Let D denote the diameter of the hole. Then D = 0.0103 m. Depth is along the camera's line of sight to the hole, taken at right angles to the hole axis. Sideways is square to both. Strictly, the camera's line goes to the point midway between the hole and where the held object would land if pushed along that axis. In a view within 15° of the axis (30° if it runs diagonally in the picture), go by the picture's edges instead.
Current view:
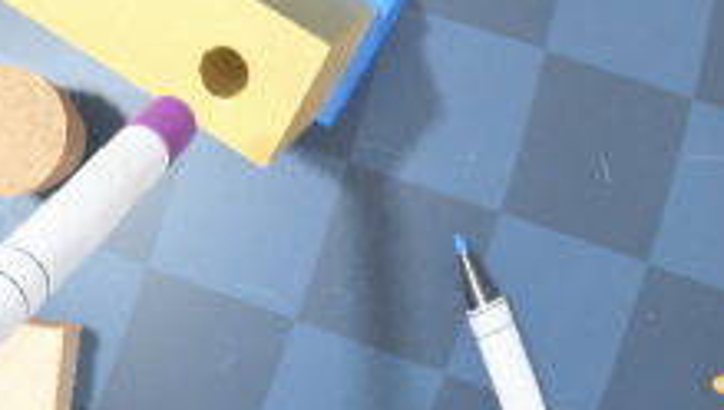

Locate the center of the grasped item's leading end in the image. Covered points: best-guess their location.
(173, 119)

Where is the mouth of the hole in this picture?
(222, 73)

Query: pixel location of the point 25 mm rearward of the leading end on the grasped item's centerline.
(106, 188)

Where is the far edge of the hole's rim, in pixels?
(202, 86)

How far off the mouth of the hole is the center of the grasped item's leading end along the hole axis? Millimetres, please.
33.1 mm

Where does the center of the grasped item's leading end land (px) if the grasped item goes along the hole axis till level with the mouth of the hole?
(237, 75)

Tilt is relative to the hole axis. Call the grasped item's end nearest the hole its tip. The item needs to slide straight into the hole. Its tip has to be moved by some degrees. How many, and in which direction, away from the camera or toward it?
7 degrees, away from the camera.

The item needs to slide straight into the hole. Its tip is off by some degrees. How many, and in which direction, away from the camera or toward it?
7 degrees, toward the camera.

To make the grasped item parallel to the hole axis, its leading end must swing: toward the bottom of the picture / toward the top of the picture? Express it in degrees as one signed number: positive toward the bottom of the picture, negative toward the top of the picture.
+7
